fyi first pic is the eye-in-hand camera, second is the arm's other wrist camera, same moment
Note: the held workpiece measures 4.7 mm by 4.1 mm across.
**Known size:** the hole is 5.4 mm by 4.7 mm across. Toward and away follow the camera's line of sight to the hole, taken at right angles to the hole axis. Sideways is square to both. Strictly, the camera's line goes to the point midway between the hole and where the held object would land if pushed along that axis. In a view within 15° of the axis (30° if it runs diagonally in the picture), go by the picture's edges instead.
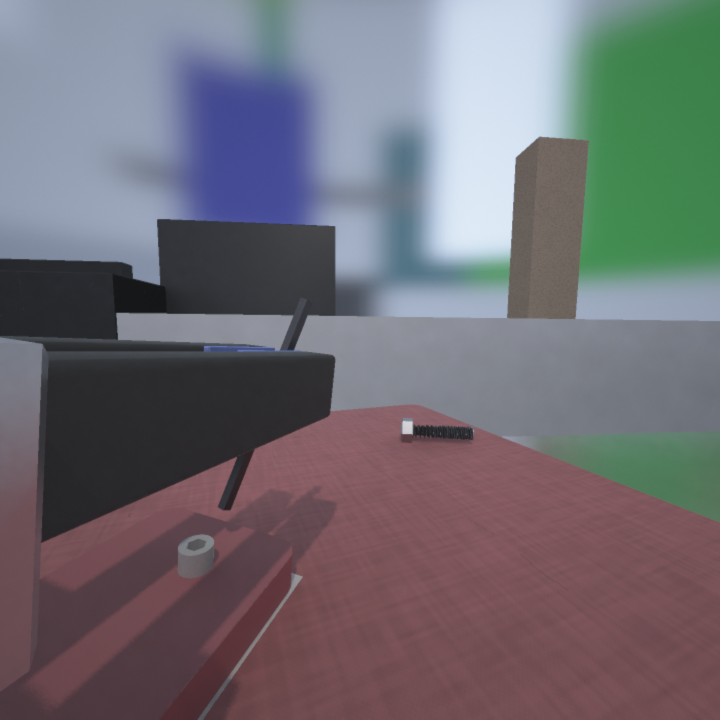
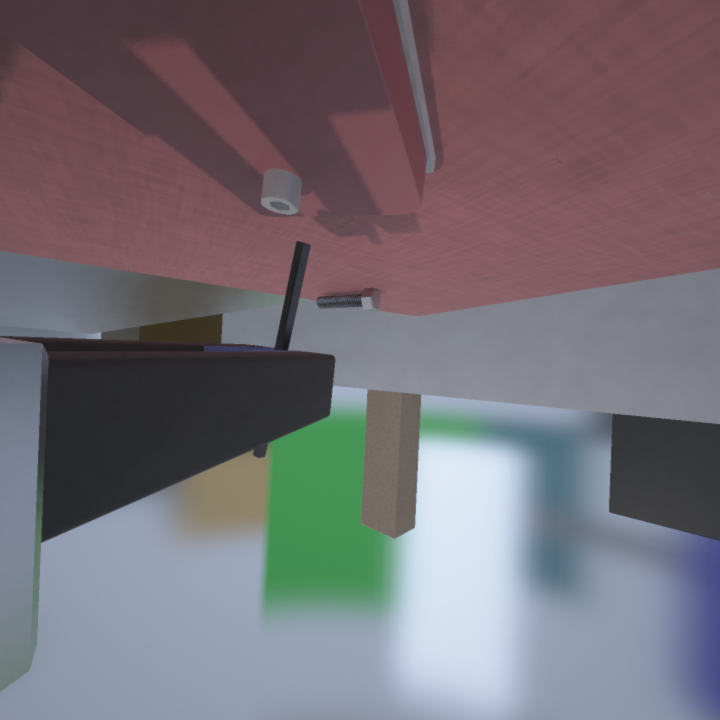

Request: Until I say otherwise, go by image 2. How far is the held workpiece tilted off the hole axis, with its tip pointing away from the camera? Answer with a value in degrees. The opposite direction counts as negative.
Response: -18
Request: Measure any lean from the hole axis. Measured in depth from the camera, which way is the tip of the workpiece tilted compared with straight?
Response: Toward the camera
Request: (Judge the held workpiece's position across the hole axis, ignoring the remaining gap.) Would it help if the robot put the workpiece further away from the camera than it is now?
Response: No
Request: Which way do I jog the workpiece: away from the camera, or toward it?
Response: toward
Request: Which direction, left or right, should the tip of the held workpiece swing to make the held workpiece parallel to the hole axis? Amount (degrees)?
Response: Left, 5°
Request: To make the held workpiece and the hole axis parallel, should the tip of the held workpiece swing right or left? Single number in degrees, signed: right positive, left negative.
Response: -5
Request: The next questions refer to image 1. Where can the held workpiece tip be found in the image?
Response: (224, 507)
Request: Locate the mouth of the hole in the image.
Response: (196, 544)
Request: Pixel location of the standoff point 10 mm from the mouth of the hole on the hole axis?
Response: (197, 511)
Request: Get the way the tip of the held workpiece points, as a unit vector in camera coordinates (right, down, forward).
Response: [-0.36, 0.93, -0.02]
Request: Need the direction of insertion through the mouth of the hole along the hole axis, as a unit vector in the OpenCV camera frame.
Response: [-0.08, 0.99, 0.13]
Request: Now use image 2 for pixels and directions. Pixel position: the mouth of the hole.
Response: (279, 206)
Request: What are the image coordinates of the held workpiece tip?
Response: (303, 242)
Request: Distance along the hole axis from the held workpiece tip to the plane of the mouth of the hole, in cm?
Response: 0.46 cm
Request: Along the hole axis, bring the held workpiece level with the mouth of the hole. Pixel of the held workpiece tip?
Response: (305, 226)
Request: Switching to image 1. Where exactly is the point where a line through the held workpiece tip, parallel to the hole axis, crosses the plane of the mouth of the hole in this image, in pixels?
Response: (224, 521)
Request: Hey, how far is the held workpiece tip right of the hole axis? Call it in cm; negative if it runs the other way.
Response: 0.74
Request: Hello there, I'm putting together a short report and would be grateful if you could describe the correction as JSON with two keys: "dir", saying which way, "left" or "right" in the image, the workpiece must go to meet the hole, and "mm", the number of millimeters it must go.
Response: {"dir": "left", "mm": 7.4}
